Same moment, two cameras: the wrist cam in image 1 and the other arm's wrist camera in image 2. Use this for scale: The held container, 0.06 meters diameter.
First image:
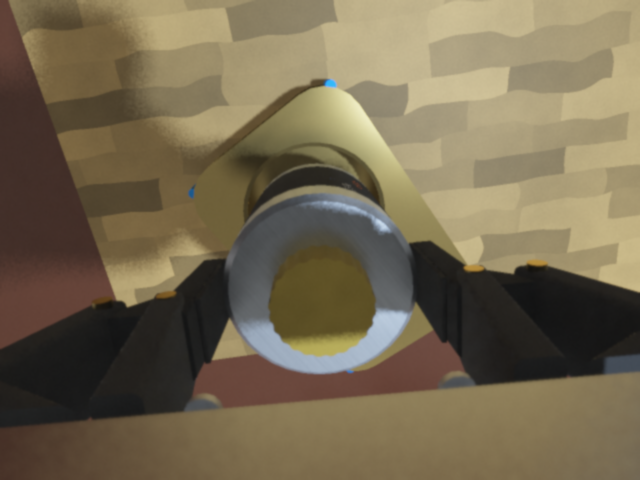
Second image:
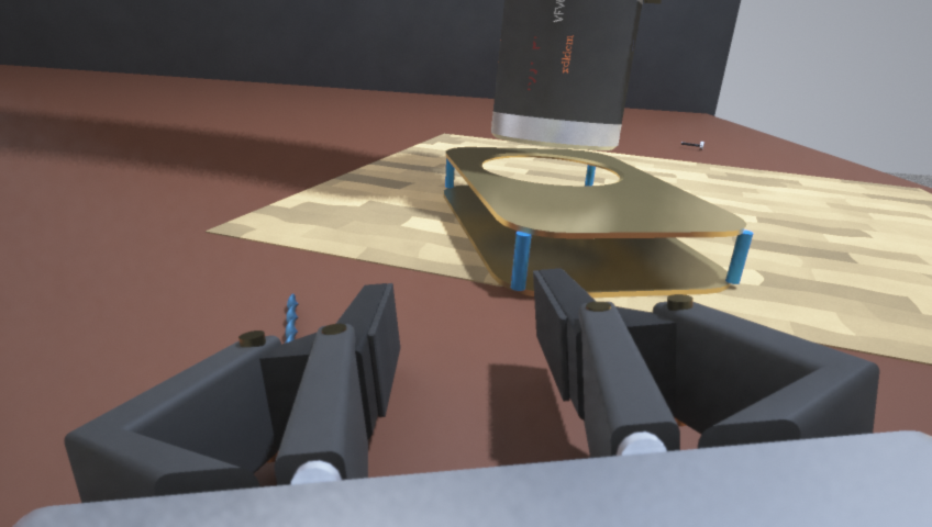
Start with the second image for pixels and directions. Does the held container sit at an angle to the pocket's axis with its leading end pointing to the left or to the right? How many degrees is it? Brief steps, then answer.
Leading end at (553, 142)
50 mm back along its center line: (568, 29)
If it were straight, that would be at (566, 28)
The difference has a component of 1.5 px to the right
At about 2.26 px/mm, that's 1.5 / 2.26 = 0.7 mm
Its back end leans asin(0.7 / 50) = 1° that way, so its leading end points to the left
So: Left, 1°

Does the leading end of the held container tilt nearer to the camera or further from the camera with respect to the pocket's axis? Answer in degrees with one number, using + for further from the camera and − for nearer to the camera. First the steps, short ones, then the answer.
If it were straight, the held container would be seen about 81° from end-on
It's seen about 86° from end-on
Its back end leans 86 - 81 = 5° further from the camera, so its leading end points nearer to the camera
So: -5

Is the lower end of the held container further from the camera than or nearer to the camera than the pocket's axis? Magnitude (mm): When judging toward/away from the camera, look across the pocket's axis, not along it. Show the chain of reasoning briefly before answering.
The second image: leading end at (553, 142), pocket at (550, 167)
The first image: leading end at (316, 226), pocket at (314, 214)
Let g be the gap along the axis, d the offset away from the second image's camera, and s the offset to the right in the second image
s ≈ -0.2 mm
In the second image it looks 11.9 mm out along the axis: 0.98 g + 0.2 d = 11.9
In the first image it looks 6.1 mm out along the axis: 0.31 g - 0.93 d - 0.18 s = 6.1
Solving: g = 12.6 mm, d = -2.3 mm
So: Nearer, 2.3 mm
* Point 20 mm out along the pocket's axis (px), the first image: (315, 227)
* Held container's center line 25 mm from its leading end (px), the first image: (317, 242)
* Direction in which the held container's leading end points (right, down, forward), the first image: [-0.03, -0.29, 0.96]
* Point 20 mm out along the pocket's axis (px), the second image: (555, 126)
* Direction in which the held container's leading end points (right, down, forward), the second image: [-0.09, 0.95, 0.30]
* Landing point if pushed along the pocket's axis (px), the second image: (549, 168)
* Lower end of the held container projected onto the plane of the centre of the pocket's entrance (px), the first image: (315, 218)
